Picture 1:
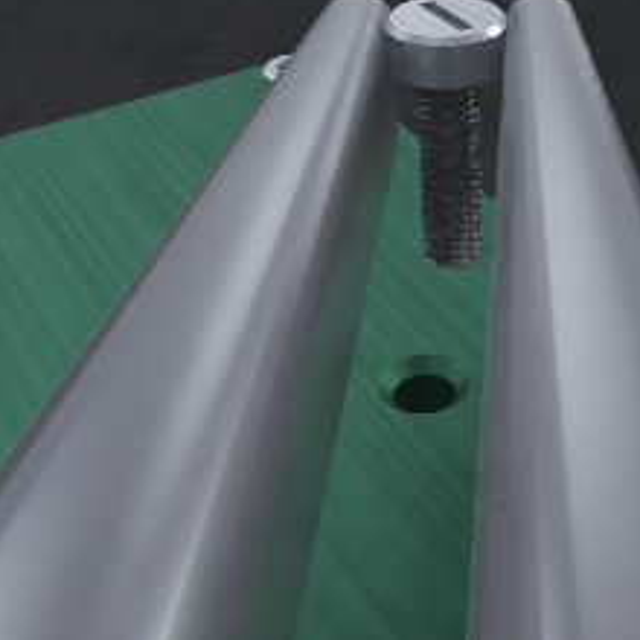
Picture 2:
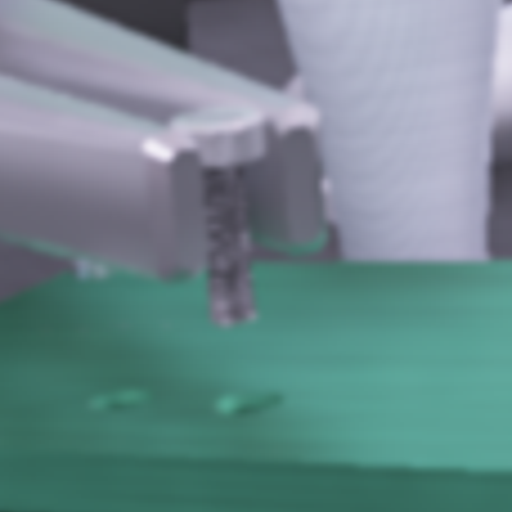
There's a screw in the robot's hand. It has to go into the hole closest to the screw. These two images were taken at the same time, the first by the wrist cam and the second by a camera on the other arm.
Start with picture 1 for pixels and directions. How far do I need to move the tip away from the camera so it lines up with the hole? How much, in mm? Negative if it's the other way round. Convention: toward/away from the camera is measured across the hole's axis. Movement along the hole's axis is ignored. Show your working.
Picture 1: tip at (452, 255), hole at (424, 383)
Picture 2: tip at (233, 319), hole at (248, 402)
Let g be the gap along the axis, d the offset away from picture 1's camera, and s the offset to the right in picture 1
s ≈ 2.8 mm
In picture 1 it looks 10.0 mm out along the axis: 0.78 g + 0.62 d - 0.01 s = 10.0
In picture 2 it looks 8.7 mm out along the axis: 0.97 g - 0.22 d - 0.13 s = 8.7
Solving: g = 10.1 mm, d = 3.4 mm
So: -3.4
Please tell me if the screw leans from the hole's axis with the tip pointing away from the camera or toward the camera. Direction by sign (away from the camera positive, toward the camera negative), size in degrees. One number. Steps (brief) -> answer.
If it were straight, the screw would be seen about 56° from end-on
It's seen about 59° from end-on
Its upper end leans 59 - 56 = 3° away from the camera, so its tip points toward the camera
So: -3
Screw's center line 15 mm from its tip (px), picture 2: (220, 176)
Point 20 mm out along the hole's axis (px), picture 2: (227, 217)
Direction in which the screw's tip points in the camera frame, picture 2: [0.11, 0.91, 0.39]
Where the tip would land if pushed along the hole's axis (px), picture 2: (243, 413)
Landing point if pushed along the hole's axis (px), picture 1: (456, 355)
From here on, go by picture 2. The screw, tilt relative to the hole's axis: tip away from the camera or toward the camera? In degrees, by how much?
Away, 3 degrees
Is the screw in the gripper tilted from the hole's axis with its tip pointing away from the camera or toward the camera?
Away
